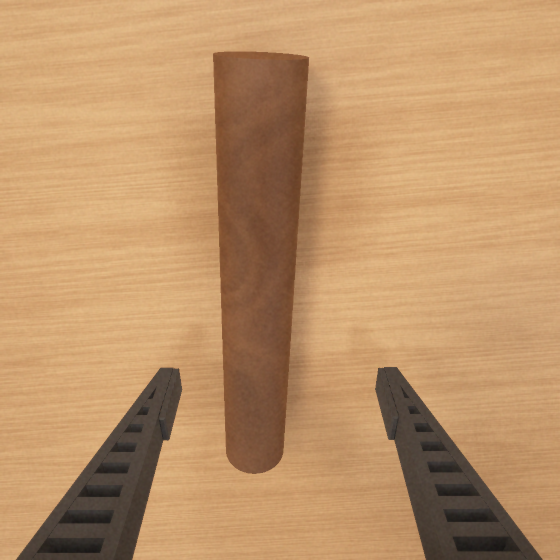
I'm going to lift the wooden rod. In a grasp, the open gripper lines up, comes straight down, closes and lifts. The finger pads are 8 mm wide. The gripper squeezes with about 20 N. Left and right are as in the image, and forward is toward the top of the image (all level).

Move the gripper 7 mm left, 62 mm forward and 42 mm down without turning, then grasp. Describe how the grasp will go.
It's held firmly, and lifts cleanly.

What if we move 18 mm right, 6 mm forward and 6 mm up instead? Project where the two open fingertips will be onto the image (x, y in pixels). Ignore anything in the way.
[243, 379] and [451, 378]
